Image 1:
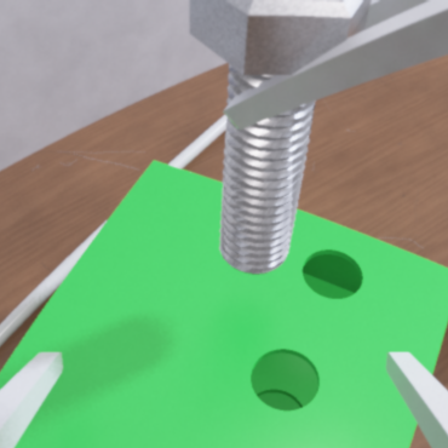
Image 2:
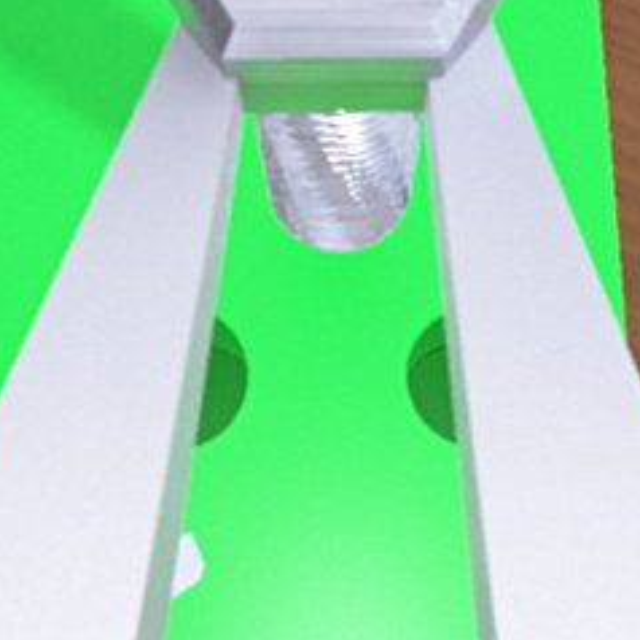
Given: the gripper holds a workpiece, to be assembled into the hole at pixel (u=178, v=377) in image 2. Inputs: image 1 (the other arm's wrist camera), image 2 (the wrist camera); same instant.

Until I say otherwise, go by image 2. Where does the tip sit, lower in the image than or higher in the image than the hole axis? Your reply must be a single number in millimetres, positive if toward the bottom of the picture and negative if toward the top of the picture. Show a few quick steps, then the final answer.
Tip at (340, 184), hole at (178, 377)
Gap along the axis ≈ 21.9 mm
Pushed straight in, it lands at (341, 228)
Its miss has a component of 149.2 px toward the top of the picture
Scale that way ≈ 6.83 px/mm
Offset = 149.2 / 6.83 = 21.8 mm
=> -21.8
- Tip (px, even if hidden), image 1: (254, 249)
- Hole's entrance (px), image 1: (285, 379)
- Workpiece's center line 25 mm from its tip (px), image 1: (261, 187)
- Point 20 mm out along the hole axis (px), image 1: (294, 344)
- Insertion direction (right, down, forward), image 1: [-0.04, 0.48, 0.88]
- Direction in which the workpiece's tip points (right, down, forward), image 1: [-0.04, 0.48, 0.88]
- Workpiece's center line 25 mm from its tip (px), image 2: (338, 121)
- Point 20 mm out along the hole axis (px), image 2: (162, 349)
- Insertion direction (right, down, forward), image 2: [0.00, 0.42, 0.91]
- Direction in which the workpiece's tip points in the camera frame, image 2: [0.00, 0.42, 0.91]
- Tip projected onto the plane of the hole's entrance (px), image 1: (248, 292)
